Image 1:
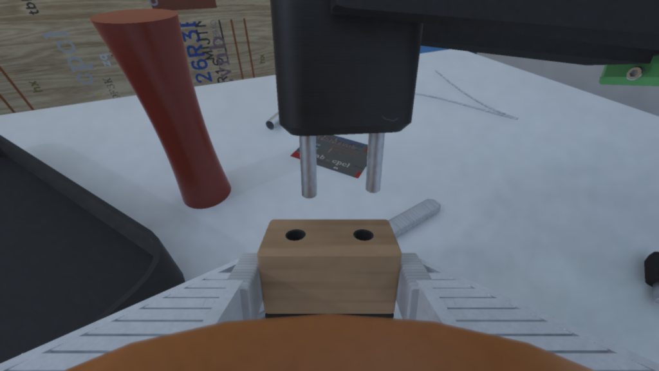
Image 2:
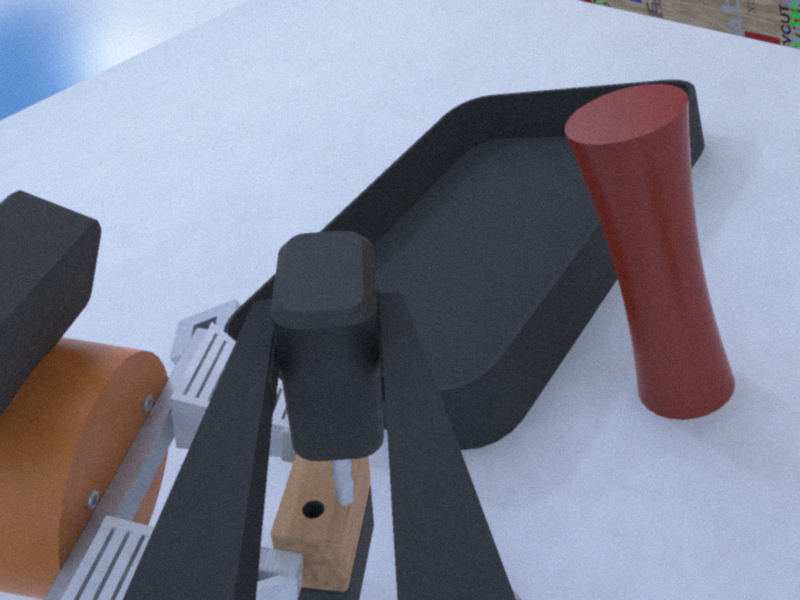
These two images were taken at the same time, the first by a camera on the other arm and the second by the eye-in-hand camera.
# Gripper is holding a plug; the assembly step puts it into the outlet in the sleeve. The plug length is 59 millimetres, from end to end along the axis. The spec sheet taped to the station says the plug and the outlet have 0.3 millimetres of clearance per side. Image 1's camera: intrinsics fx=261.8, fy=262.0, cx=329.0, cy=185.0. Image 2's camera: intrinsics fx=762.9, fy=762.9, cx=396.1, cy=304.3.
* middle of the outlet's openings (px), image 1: (329, 234)
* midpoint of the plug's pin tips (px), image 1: (341, 193)
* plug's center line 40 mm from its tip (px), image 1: (344, 37)
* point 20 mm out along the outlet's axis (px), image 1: (329, 166)
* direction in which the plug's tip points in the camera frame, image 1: [0.00, 0.92, 0.39]
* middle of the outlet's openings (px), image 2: (321, 479)
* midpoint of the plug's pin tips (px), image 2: (345, 468)
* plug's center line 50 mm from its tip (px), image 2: (327, 304)
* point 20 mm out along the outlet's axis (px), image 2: (313, 424)
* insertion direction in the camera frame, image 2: [0.03, 0.81, 0.59]
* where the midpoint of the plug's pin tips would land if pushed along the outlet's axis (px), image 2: (348, 493)
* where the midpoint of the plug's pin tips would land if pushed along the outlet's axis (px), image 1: (341, 220)
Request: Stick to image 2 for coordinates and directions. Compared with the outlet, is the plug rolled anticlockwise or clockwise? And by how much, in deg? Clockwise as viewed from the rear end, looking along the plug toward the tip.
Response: anticlockwise, 11 degrees
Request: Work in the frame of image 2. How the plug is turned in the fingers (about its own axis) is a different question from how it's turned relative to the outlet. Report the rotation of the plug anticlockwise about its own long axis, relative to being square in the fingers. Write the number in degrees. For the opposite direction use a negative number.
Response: 0
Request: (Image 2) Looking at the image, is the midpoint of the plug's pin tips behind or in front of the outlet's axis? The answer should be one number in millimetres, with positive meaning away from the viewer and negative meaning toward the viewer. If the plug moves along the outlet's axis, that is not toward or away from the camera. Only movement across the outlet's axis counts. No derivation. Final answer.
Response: -5.7
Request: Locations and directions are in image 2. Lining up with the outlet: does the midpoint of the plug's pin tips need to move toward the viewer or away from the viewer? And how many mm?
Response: away, 5.7 mm
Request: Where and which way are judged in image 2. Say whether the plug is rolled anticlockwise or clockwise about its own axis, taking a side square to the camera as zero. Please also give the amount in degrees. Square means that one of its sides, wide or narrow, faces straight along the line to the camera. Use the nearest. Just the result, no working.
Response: clockwise, 5 degrees
